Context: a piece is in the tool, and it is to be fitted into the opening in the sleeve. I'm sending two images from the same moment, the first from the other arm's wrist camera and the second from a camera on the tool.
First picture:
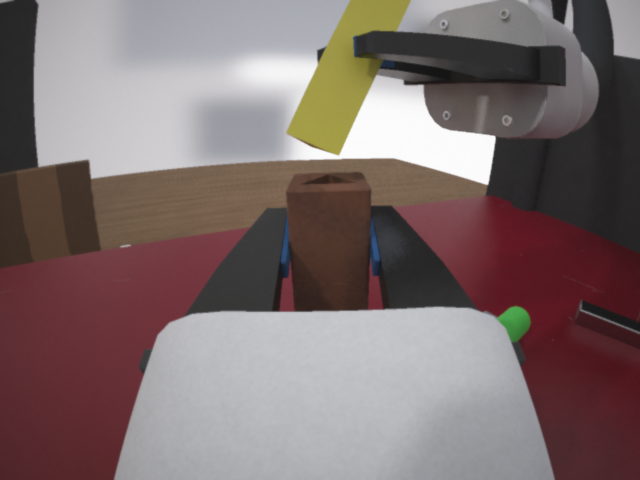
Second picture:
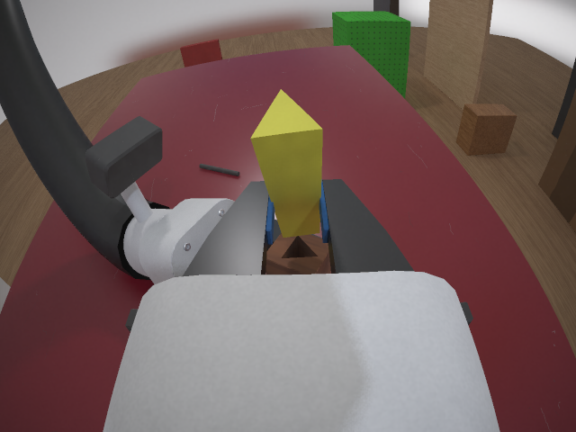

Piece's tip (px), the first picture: (312, 145)
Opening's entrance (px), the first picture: (328, 180)
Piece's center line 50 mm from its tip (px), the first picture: (373, 14)
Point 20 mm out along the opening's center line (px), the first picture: (326, 118)
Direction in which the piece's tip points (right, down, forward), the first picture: [-0.40, 0.90, 0.17]
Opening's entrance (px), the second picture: (298, 249)
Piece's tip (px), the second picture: (300, 225)
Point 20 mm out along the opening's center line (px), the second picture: (297, 219)
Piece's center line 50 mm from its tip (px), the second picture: (292, 174)
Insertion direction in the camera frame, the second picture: [0.05, 0.75, 0.65]
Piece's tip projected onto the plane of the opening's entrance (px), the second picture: (300, 242)
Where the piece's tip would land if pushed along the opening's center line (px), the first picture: (313, 181)

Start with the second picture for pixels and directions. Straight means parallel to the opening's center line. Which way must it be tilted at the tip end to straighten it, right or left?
left

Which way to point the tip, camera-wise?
Toward the camera.

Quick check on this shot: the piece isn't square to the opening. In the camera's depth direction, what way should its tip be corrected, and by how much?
Toward the camera, 28°

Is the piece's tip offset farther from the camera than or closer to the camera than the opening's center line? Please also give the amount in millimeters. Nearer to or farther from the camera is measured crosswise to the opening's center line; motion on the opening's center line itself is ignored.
Farther, 4.9 mm

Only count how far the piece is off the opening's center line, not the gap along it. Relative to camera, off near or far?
Far
